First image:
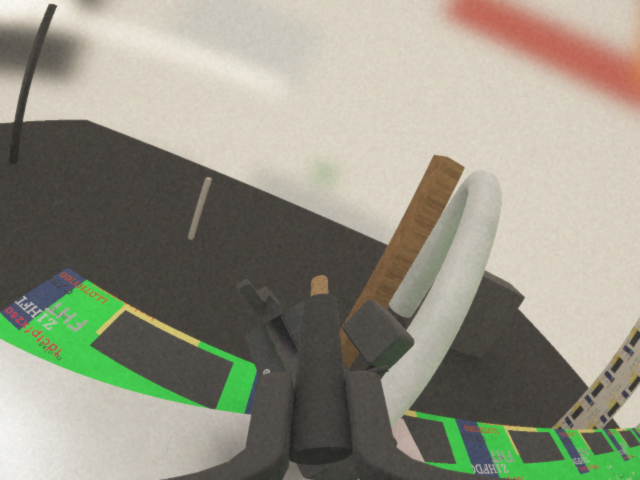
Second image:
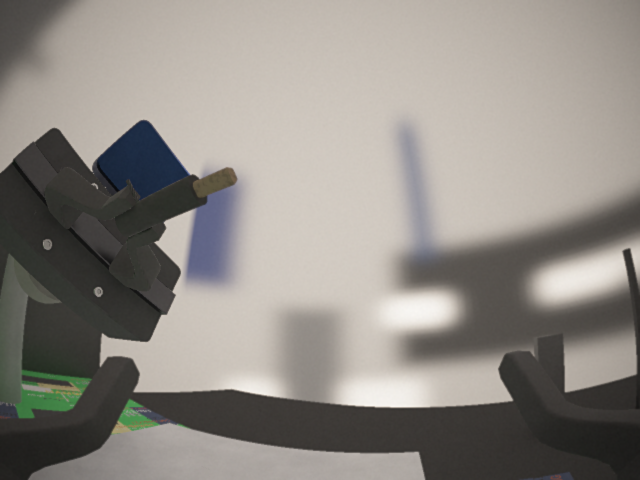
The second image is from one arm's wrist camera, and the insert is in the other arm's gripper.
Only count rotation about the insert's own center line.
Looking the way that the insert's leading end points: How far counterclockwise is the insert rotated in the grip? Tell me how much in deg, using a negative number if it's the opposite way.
+17
